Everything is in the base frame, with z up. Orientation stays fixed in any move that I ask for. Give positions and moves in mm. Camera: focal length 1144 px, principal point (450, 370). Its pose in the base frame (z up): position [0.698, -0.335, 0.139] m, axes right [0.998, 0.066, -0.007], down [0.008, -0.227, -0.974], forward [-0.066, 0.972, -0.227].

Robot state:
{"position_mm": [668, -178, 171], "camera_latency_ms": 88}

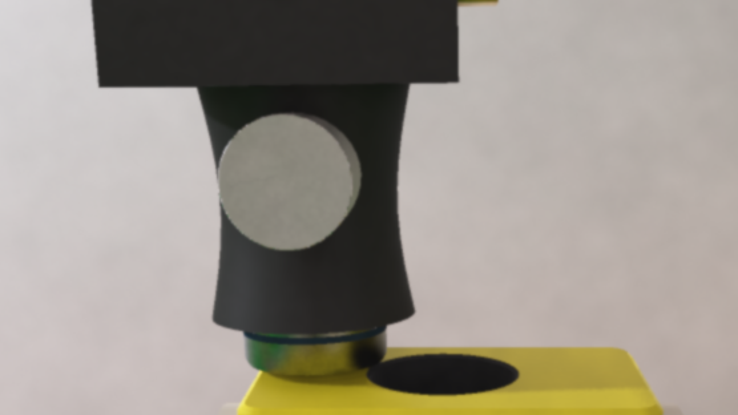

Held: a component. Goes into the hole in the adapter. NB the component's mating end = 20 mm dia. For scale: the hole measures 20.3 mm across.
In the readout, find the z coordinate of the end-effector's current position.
171

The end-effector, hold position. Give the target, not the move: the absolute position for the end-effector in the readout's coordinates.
[668, -178, 171]

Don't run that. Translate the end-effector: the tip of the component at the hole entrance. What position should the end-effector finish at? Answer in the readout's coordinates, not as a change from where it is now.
[686, -180, 170]
